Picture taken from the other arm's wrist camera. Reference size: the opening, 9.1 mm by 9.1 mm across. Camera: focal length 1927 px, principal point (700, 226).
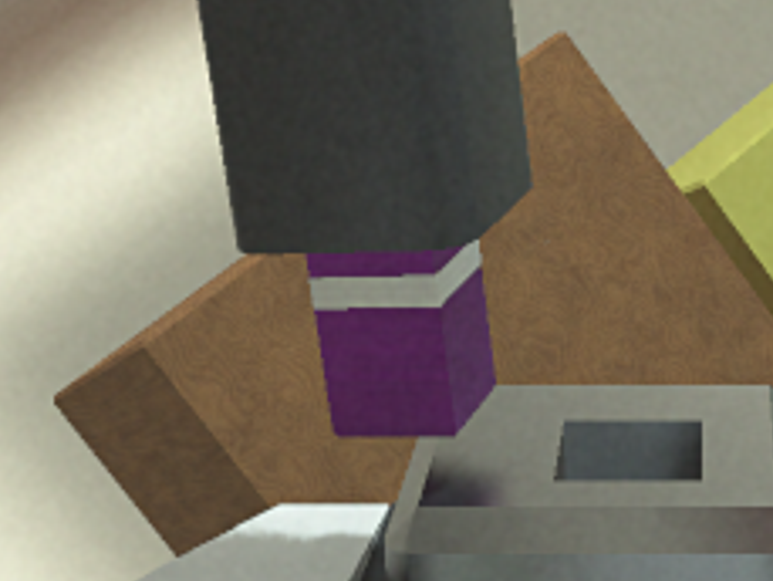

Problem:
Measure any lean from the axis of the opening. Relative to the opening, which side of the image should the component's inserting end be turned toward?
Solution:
Left

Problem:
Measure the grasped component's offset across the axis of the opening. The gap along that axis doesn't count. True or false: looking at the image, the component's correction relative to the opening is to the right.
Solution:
True

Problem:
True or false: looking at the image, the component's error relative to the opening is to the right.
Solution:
False

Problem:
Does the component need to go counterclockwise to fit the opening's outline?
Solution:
Yes

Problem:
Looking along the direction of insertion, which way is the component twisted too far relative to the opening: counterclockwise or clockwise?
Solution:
clockwise

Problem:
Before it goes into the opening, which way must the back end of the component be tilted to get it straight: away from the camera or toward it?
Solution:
The back end must be tilted 2° toward the camera.

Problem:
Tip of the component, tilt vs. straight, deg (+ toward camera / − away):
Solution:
2°
